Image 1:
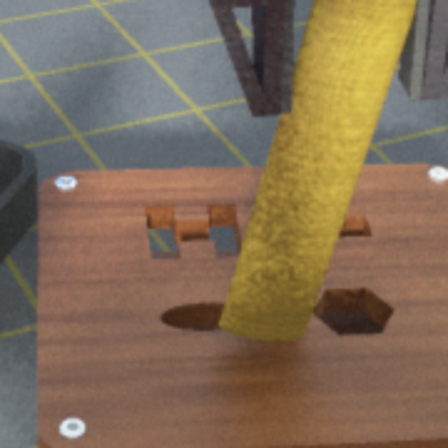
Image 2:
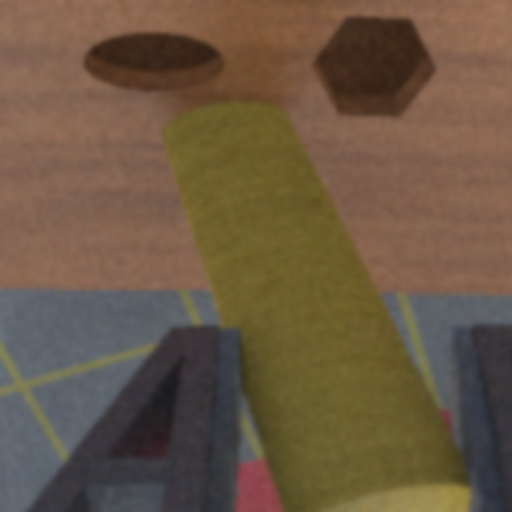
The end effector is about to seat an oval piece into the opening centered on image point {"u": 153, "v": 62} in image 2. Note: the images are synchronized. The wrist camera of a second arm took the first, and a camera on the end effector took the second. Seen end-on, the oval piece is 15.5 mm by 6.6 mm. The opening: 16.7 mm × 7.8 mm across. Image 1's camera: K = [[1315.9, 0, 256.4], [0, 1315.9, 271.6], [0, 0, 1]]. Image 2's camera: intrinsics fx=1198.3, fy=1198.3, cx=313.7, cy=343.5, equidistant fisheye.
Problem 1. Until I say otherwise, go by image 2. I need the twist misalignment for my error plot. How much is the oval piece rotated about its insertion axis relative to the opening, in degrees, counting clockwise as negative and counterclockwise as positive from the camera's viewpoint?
3.6°
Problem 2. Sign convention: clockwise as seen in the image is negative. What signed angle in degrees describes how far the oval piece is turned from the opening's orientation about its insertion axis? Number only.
3.6
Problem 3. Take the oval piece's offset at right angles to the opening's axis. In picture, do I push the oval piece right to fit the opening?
No
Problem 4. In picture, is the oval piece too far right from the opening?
Yes
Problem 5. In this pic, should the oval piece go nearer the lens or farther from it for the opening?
Nearer
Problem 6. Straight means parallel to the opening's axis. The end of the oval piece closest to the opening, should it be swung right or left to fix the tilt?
It should be swung right.
